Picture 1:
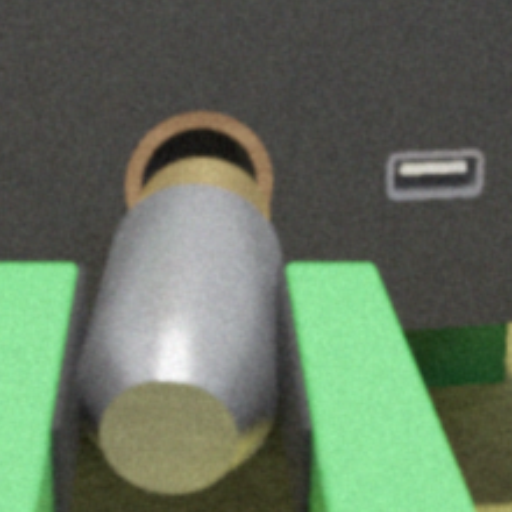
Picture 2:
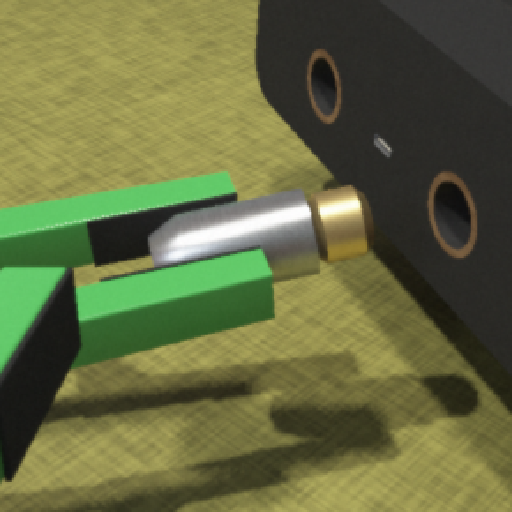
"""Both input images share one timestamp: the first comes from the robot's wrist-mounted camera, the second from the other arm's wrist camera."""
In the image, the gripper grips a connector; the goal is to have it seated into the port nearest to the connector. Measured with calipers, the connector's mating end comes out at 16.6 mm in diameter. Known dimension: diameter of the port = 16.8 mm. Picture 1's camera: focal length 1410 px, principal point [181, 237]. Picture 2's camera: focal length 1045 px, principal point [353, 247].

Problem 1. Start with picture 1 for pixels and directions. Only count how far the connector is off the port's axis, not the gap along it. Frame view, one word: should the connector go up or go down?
down

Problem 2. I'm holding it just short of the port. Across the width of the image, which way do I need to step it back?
To the right.

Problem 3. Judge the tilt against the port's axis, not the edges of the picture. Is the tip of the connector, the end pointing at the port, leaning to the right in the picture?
Yes

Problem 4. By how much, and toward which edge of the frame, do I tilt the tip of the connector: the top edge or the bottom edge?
12° toward the bottom edge

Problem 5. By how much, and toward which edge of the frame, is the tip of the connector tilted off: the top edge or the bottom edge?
12° toward the top edge

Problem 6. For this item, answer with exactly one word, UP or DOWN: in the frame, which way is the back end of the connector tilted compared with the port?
DOWN
